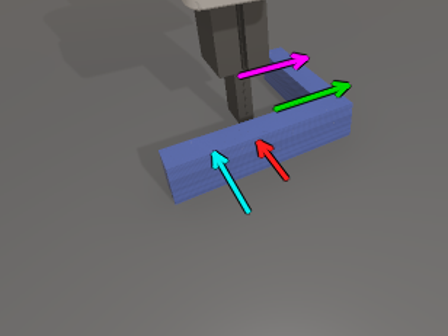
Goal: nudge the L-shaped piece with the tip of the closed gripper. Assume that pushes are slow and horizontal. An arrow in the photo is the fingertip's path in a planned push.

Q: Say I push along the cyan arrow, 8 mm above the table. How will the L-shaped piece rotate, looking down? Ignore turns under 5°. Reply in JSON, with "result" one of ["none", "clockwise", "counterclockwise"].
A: {"result": "clockwise"}

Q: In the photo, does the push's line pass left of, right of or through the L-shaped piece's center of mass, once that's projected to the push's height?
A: Left of it

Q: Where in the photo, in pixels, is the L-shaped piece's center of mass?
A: [279, 114]

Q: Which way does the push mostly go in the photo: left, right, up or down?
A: up

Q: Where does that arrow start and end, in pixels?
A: From [248, 211] to [214, 153]
